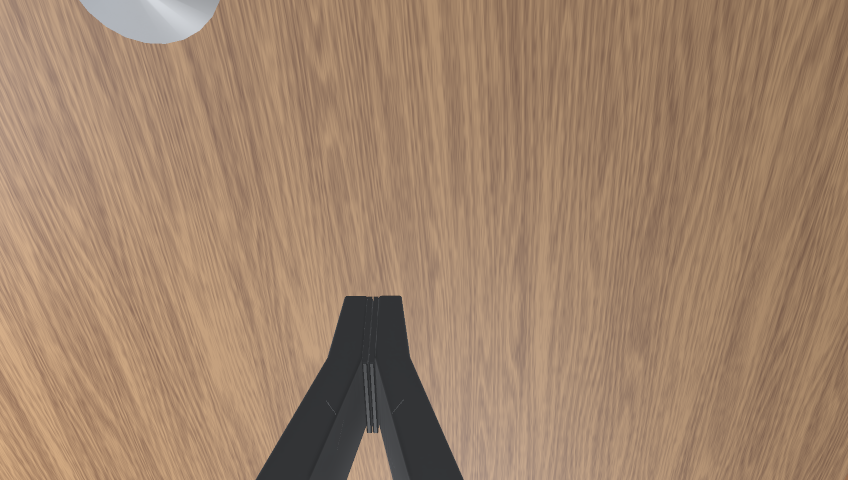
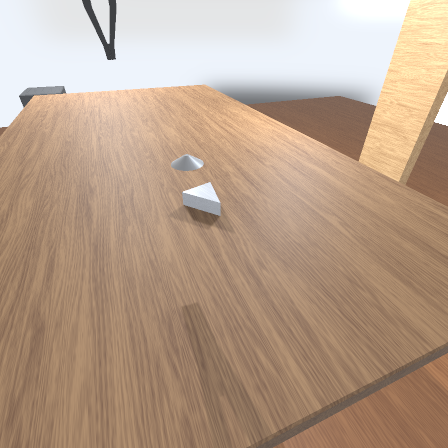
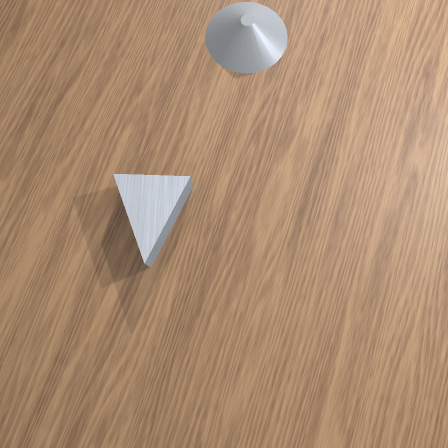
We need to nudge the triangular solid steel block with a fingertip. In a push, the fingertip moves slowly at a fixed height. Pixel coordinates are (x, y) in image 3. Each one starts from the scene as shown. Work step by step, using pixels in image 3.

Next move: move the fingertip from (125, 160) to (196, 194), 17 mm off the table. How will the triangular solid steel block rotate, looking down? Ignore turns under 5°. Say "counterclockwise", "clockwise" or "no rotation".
Center of mass: (152, 207)
Looking along the push, its line passes 22 mm left of the center of mass.
Pushing on the left turns it clockwise.
Answer: clockwise

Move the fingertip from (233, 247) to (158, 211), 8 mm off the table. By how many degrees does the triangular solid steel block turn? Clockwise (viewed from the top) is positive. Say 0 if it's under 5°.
Center of mass: (152, 207)
The line of the push goes through the center of mass.
That leaves almost no lever to turn it.
Answer: 0

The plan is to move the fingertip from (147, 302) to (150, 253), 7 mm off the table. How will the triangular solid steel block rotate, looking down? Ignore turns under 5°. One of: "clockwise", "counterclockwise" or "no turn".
Center of mass: (152, 207)
The line of the push goes through the center of mass.
That leaves almost no lever to turn it.
Answer: no turn
